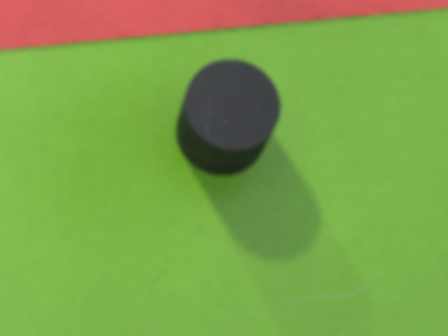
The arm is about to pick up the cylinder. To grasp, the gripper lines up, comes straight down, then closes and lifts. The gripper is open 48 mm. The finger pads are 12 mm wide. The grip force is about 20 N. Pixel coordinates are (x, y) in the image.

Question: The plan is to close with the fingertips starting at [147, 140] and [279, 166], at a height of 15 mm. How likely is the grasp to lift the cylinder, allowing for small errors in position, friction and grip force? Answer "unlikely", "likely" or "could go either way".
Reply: could go either way
